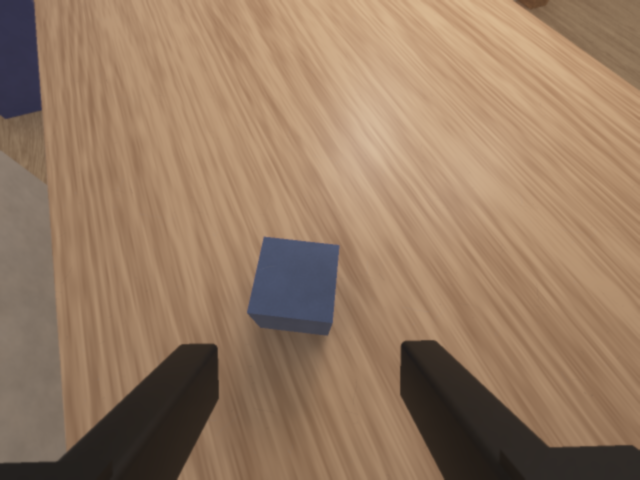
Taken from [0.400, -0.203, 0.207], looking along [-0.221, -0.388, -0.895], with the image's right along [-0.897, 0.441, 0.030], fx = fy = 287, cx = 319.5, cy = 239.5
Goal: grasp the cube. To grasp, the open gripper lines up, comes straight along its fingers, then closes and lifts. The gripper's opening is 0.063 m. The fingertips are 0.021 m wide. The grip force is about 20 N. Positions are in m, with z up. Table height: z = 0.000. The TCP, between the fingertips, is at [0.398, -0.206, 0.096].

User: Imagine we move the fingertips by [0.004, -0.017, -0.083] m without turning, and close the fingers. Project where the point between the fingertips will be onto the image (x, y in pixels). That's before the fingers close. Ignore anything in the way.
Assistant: [293, 352]

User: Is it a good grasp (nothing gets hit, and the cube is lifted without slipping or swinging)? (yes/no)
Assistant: no
